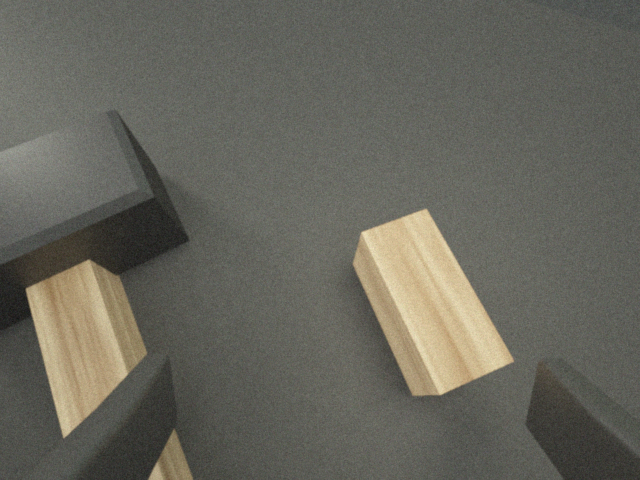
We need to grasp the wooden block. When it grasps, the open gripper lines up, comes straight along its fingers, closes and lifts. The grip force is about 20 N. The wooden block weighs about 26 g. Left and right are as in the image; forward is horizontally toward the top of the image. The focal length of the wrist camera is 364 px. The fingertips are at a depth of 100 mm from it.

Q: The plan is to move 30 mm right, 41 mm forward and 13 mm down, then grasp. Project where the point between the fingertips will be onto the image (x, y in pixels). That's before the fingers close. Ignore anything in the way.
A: [431, 268]

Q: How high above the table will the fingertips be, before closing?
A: 24 mm

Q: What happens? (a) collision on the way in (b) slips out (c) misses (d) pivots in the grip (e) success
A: e
